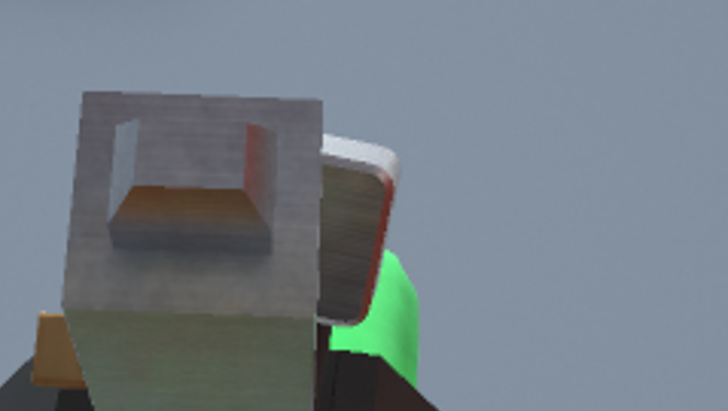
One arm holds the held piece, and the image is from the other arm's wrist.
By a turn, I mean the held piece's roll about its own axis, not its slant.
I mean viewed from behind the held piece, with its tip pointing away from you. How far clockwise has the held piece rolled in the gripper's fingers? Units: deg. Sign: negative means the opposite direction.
6
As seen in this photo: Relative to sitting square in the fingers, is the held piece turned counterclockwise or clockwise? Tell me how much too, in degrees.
counterclockwise, 6°
